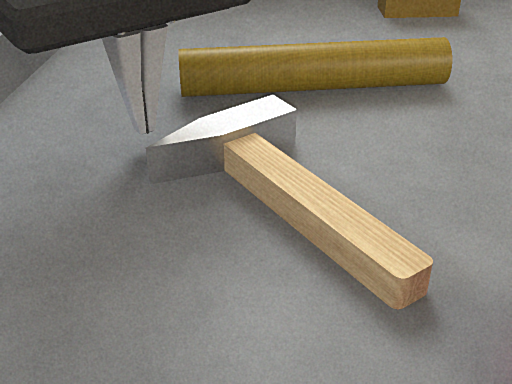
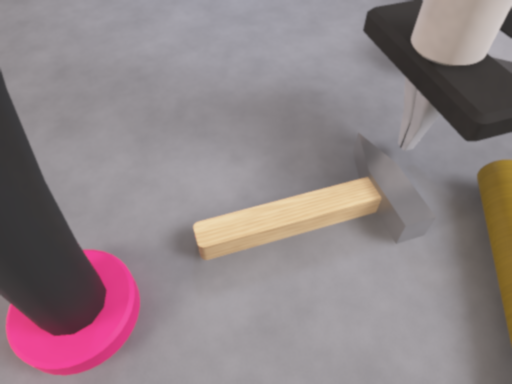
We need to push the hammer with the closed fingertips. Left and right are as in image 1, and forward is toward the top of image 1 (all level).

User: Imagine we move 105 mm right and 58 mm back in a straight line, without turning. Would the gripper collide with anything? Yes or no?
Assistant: Yes
